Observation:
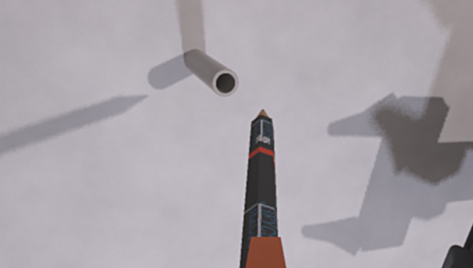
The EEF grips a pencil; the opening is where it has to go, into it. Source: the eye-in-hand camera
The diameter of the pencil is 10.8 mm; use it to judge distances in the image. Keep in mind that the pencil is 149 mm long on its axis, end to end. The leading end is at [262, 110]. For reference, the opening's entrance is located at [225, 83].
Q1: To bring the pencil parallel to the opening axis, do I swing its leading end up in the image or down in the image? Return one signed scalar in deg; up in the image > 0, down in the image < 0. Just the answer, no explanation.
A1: -2

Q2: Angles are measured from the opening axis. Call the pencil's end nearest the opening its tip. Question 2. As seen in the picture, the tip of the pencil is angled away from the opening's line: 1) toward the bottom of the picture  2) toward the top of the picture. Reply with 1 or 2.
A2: 2

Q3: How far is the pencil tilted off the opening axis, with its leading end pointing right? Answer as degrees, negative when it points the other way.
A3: 21

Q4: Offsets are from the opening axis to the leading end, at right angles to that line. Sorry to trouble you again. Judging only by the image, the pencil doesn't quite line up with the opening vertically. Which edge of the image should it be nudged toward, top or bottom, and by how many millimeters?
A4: Top, 5 mm

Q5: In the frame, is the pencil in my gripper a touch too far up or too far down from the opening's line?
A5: down

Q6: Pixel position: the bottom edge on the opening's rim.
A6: [225, 93]

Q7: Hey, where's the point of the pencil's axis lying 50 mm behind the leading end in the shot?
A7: [262, 150]

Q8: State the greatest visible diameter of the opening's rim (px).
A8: 21 px

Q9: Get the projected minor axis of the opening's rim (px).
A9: 19 px

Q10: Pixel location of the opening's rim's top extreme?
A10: [225, 73]

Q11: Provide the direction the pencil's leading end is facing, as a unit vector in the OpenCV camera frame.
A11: [0.00, -0.44, 0.90]

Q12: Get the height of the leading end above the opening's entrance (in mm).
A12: 40 mm

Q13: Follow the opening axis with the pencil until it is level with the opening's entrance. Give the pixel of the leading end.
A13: [236, 90]
